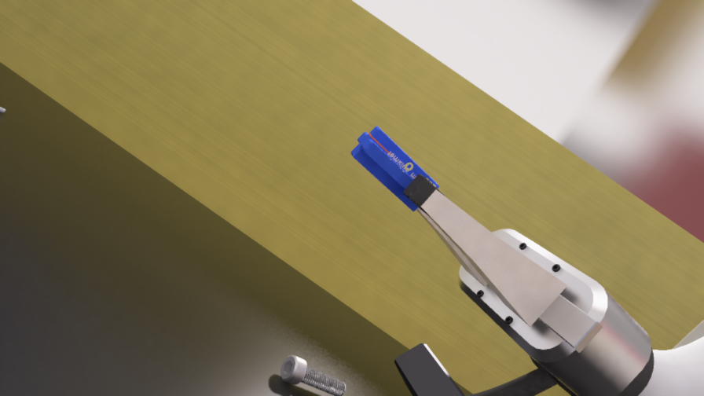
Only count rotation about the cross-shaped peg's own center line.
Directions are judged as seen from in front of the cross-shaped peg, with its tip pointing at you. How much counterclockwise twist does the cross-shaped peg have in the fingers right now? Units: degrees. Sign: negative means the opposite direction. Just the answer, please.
-8.1

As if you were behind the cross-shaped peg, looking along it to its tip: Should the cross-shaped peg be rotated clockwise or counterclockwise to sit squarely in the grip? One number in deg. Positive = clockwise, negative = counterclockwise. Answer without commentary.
8.1
